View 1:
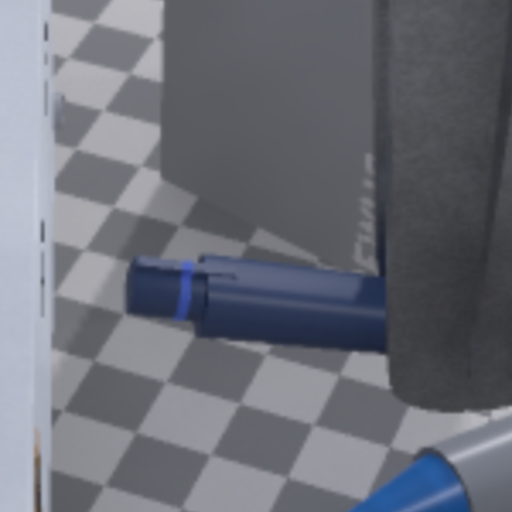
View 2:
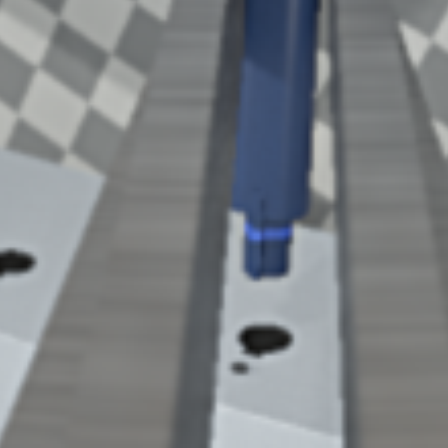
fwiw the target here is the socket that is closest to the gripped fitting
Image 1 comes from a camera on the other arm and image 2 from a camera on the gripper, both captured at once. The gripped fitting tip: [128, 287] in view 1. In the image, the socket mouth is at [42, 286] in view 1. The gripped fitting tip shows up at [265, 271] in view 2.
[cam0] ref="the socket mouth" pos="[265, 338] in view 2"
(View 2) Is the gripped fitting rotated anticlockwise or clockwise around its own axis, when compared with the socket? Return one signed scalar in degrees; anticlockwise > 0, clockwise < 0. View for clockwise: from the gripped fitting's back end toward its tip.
-1

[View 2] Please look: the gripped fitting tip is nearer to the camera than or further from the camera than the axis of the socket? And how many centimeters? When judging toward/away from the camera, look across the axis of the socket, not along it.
Further, 0.1 cm

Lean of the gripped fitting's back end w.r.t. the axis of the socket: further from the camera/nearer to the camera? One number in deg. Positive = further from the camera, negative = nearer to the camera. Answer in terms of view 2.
11

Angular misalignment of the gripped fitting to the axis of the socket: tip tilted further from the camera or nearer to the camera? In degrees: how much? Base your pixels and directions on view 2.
Nearer, 11°
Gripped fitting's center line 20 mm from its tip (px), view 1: [320, 308]
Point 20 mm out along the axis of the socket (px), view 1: [243, 285]
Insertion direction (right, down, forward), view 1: [-1.00, 0.01, -0.04]
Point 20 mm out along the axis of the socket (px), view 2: [271, 183]
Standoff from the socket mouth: 0.9 cm
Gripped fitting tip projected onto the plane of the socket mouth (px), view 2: [263, 334]
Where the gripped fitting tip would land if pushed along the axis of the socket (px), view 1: [43, 288]
